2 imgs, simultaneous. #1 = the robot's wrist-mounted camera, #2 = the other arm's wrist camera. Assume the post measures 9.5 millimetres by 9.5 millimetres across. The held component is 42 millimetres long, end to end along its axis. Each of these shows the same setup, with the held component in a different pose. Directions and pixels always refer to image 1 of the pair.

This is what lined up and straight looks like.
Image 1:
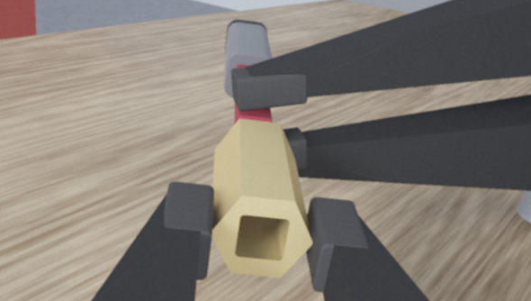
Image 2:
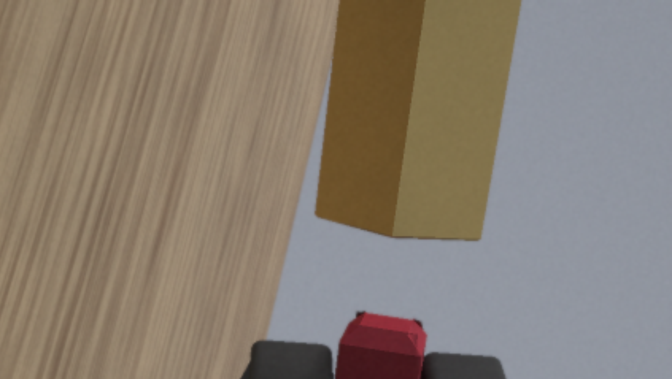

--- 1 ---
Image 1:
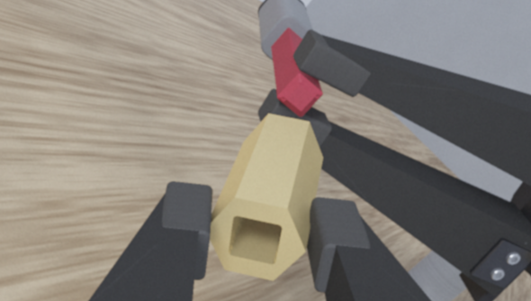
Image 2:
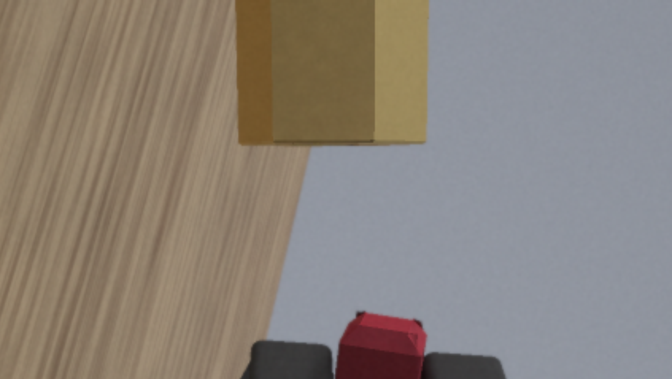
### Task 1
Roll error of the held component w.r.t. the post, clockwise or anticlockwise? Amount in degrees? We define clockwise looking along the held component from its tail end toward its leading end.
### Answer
anticlockwise, 33 deg
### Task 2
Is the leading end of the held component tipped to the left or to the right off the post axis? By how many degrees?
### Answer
right, 11 deg
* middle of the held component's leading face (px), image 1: (283, 149)

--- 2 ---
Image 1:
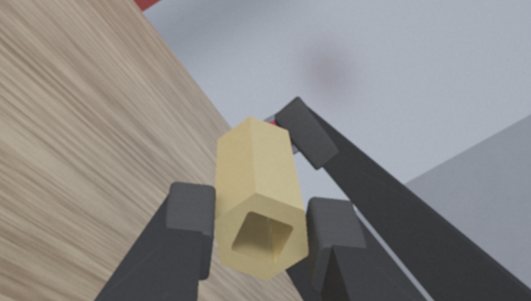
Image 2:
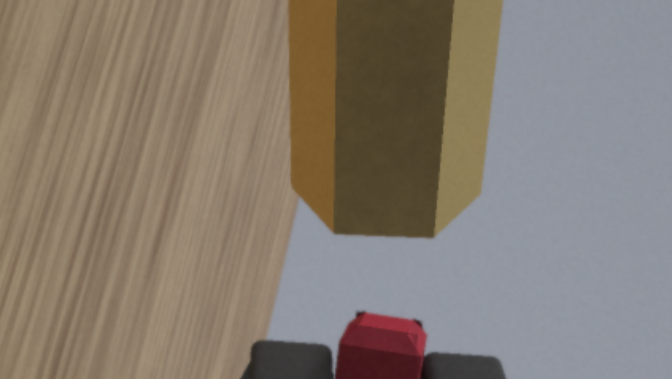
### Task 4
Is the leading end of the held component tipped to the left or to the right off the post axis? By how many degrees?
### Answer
left, 8 deg
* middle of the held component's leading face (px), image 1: (254, 153)

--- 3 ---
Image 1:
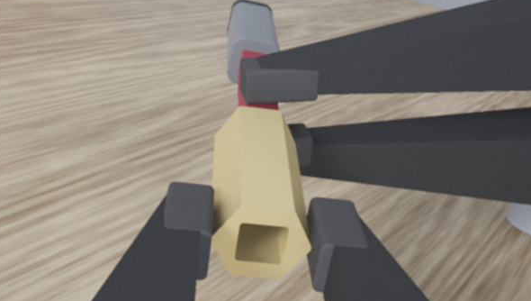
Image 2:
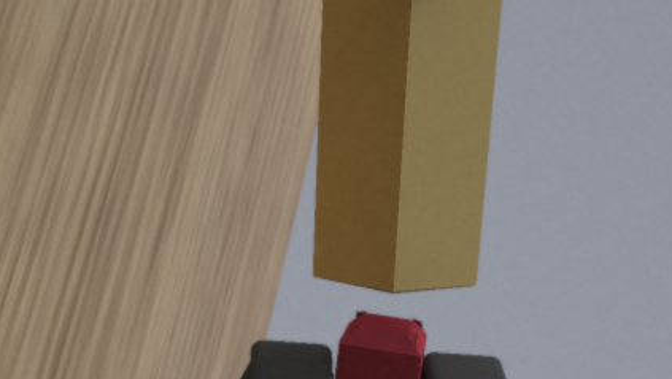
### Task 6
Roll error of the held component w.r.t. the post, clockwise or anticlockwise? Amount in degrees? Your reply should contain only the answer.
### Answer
anticlockwise, 5 deg
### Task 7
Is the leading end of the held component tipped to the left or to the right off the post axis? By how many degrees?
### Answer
0 deg
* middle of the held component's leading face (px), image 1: (255, 139)
